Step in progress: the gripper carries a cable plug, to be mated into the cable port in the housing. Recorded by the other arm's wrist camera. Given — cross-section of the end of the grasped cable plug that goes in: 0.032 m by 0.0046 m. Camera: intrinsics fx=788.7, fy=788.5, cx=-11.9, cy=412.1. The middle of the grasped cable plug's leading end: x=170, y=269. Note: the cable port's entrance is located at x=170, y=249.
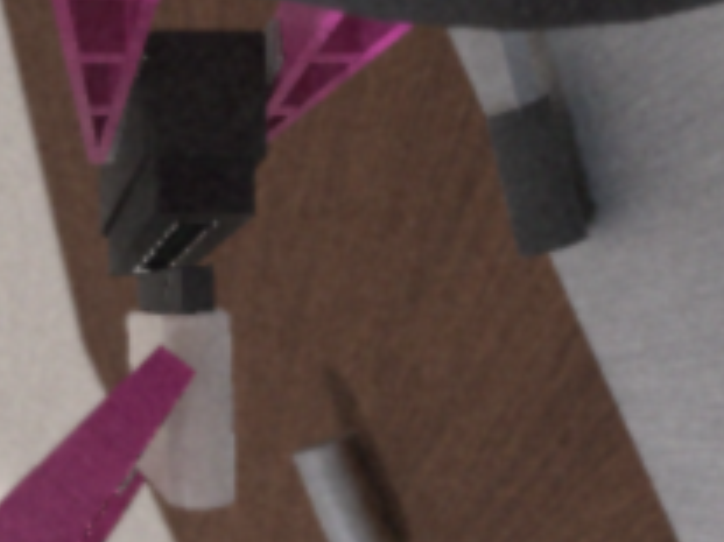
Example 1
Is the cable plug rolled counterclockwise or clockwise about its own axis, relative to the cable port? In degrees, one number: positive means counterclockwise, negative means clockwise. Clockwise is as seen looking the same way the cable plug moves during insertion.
0.0
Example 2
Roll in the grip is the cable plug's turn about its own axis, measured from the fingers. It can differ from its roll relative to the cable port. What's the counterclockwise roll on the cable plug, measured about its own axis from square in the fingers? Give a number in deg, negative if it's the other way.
-16.7
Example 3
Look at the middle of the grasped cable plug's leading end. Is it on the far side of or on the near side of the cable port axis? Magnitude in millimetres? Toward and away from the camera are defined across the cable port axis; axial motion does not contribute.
Hard to tell from this view: probably between 8.0 mm to the near side and 2.0 mm to the far side. A closer look or another angle would help.
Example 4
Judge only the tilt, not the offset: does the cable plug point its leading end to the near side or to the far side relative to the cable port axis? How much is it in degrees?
Near side, 10.9°
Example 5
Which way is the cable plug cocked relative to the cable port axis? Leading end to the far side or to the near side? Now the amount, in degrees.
Near side, 10.9°
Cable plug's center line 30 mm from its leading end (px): x=179, y=454
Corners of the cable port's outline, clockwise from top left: x=179, y=222, x=215, y=222, x=163, y=271, x=136, y=271
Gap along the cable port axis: 3.1 mm
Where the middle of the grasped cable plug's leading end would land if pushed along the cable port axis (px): x=170, y=249
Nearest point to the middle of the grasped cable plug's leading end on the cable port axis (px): x=170, y=269
